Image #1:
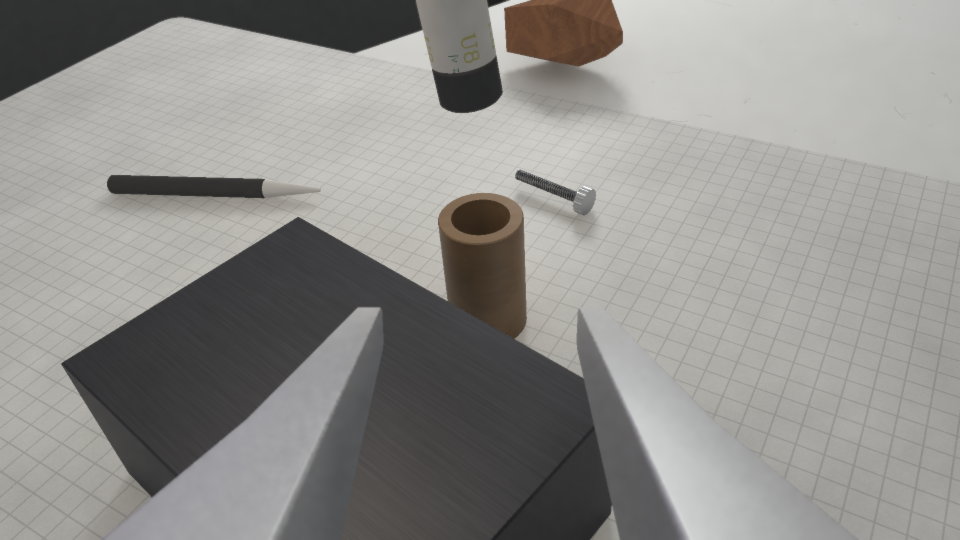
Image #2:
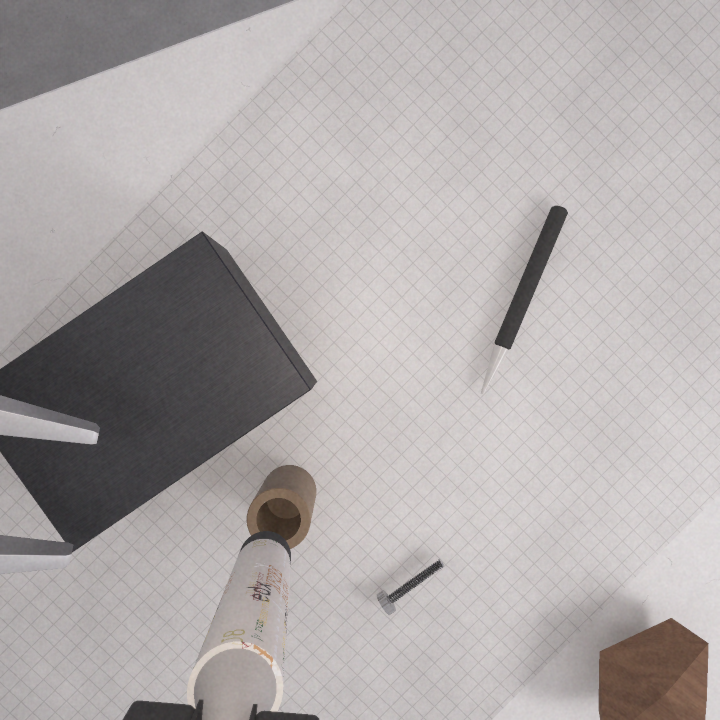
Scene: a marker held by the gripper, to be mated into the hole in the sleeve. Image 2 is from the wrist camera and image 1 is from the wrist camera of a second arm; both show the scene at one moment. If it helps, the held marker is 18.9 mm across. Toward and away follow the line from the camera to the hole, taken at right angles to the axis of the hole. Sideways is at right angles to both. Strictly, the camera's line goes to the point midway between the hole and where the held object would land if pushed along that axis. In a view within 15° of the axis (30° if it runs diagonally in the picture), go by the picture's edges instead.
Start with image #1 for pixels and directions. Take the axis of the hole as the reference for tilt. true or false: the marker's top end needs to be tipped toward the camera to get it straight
true
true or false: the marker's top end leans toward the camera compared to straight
false
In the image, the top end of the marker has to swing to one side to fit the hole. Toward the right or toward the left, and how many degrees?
Toward the right, 7°
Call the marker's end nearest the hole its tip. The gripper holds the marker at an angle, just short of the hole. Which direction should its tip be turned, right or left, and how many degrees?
Left, 7 degrees
